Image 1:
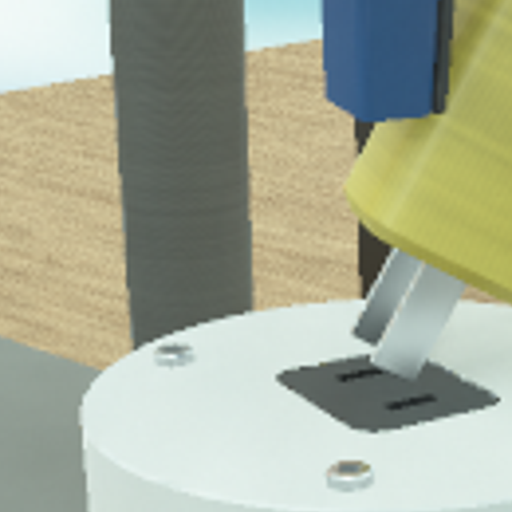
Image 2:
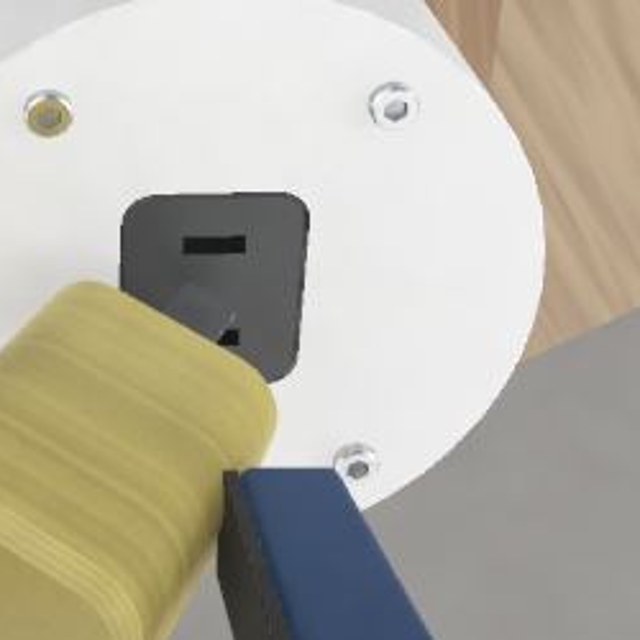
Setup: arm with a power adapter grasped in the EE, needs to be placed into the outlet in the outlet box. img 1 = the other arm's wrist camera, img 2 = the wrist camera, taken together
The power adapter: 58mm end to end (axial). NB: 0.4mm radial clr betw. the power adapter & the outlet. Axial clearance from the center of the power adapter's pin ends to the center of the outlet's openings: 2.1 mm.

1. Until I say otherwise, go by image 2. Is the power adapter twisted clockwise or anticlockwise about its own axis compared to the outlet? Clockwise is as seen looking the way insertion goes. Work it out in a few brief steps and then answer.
Across its tip, its midline runs from [168, 328] to [217, 356]
Matched to the outlet, that would run from [166, 335] to [219, 349]
So it's rolled about 17° clockwise
So: clockwise

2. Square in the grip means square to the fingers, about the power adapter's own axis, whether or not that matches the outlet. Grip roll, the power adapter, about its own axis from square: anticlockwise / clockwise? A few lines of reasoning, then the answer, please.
Across its tip, its midline runs from [168, 328] to [217, 356]
Square in the fingers, that would run from [166, 336] to [219, 348]
So it's rolled about 18° clockwise
So: clockwise

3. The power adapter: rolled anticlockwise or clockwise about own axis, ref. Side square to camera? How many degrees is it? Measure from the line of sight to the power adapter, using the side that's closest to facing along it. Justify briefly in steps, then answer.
Across its tip, its midline runs from [168, 328] to [217, 356]
Square to the camera, that would run from [170, 324] to [215, 360]
So it's rolled about 11° anticlockwise
So: anticlockwise, 11 degrees

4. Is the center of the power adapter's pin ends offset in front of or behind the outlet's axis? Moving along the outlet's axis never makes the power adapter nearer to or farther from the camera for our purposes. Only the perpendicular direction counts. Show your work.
Image 2: tip at [192, 342], outlet at [211, 292]
Image 1: tip at [379, 358], outlet at [385, 387]
Let g be the gap along the axis, d the offset away from image 2's camera, and s the offset to the right in image 2
s ≈ -3.6 mm
In image 2 it looks 4.9 mm out along the axis: 0.6 g + 0.8 d + 0.01 s = 4.9
In image 1 it looks 4.0 mm out along the axis: 0.94 g + 0.24 d - 0.25 s = 4.0
Solving: g = 2.1 mm, d = 4.6 mm
So: behind

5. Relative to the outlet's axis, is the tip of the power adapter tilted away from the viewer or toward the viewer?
away

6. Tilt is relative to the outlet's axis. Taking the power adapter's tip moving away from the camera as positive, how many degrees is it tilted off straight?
17°

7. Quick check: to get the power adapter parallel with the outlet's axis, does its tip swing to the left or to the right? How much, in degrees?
left, 25 degrees

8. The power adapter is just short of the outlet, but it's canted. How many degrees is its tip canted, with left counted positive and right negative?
-25°

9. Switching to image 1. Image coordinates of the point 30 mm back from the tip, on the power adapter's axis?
[488, 157]

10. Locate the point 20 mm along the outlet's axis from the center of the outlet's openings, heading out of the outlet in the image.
[382, 238]

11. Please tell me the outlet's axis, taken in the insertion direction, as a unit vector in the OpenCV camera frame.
[0.00, 0.94, 0.35]

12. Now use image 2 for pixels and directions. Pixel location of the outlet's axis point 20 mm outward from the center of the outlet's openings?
[245, 406]

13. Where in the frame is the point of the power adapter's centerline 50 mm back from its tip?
[7, 586]

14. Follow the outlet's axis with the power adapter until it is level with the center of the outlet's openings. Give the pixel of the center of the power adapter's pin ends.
[189, 331]

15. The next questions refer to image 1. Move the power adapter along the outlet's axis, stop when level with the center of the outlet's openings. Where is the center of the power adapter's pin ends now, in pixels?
[380, 372]
